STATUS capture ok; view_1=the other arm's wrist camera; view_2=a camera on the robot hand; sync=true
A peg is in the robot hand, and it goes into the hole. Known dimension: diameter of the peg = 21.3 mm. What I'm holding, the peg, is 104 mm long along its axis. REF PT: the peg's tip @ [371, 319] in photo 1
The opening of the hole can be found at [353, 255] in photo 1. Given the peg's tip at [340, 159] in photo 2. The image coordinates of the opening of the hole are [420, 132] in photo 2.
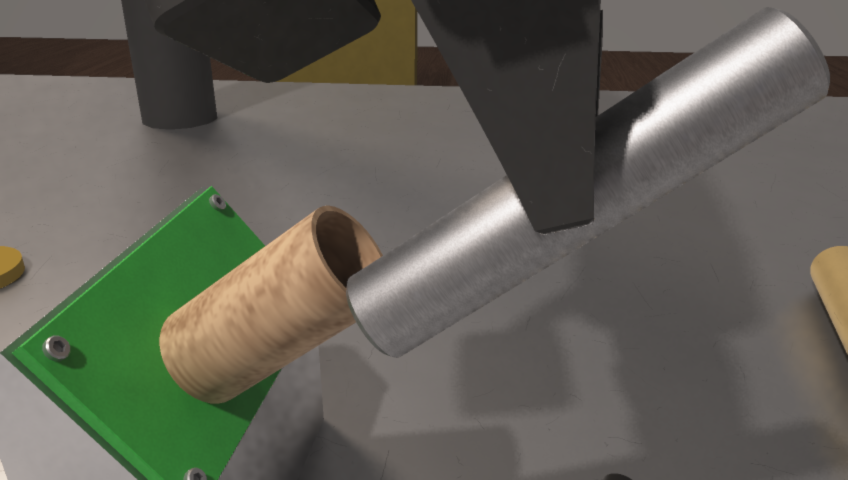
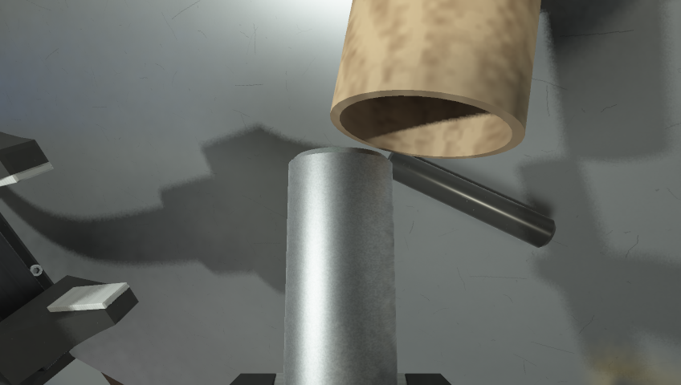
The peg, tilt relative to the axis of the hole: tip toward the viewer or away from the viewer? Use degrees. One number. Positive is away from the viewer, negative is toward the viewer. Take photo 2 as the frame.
1
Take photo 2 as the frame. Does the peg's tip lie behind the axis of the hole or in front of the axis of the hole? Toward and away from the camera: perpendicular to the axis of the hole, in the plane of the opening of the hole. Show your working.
Photo 2: tip at [340, 159], hole at [420, 132]
Photo 1: tip at [371, 319], hole at [353, 255]
Let g be the gap along the axis, d the offset away from photo 2's camera, and s the offset to the right in photo 2
s ≈ -13.2 mm
In photo 2 it looks 7.4 mm out along the axis: 0.94 g + 0.33 d + 0.04 s = 7.4
In photo 1 it looks 14.3 mm across the axis (down is positive): 0.99 d + 0.13 s = 14.3
Solving: g = 2.8 mm, d = 16.2 mm
So: Behind
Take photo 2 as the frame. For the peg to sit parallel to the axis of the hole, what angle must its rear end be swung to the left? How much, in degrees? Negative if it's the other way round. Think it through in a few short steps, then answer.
Tip at [340, 159]
30 mm back along its center line: [340, 309]
If it were straight, that would be at [312, 306]
The difference has a component of 28.2 px to the right
At about 5.1 px/mm, that's 28.2 / 5.1 = 5.5 mm
Its rear end leans asin(5.5 / 30) = 11° that way, so its tip points to the left
So: 11
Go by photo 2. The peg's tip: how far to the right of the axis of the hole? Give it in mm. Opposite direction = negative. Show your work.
Tip at [340, 159], hole at [420, 132]
Gap along the axis ≈ 2.8 mm
Pushed straight in, it lands at [342, 146]
Its miss has a component of 72.2 px to the left
Scale that way ≈ 5.47 px/mm
Offset = 72.2 / 5.47 = 13.2 mm
So: -13.2
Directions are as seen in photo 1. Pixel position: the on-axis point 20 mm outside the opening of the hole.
[415, 213]
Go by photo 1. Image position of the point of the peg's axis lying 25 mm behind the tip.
[463, 261]
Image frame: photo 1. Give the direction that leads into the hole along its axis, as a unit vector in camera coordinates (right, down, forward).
[-0.78, 0.50, 0.39]
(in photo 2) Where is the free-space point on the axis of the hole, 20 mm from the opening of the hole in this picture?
[399, 259]
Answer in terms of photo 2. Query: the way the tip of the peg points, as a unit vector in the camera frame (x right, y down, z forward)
[0.00, -0.99, 0.15]
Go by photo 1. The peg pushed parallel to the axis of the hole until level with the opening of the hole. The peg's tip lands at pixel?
[361, 325]
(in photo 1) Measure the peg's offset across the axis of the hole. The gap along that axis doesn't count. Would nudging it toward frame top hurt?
No
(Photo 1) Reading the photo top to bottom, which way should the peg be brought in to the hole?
Toward the top
